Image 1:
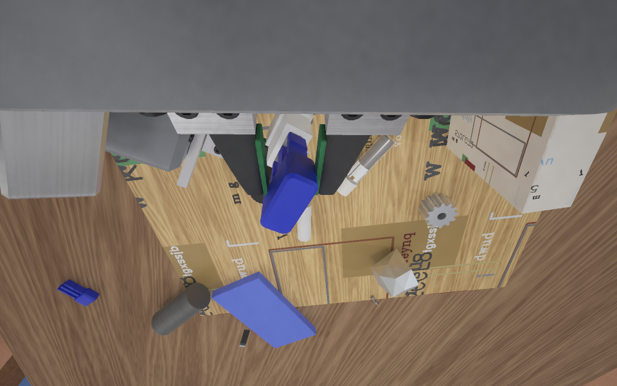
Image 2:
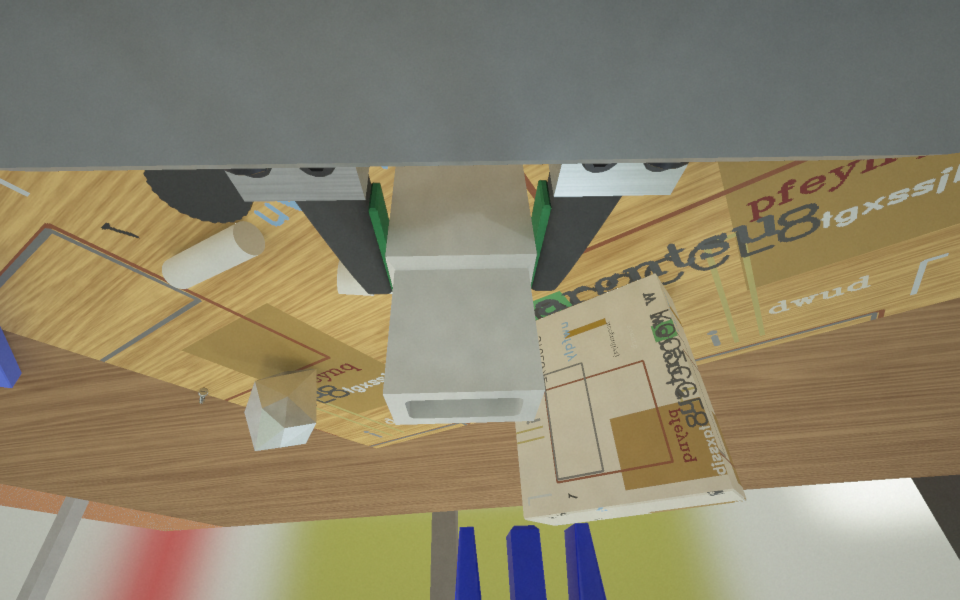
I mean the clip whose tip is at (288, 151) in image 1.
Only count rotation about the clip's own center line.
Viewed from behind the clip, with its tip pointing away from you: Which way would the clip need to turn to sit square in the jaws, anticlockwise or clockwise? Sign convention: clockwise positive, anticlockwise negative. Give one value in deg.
-27
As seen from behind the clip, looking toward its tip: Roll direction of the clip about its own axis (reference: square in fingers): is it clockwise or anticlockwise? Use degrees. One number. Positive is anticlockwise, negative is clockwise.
-27
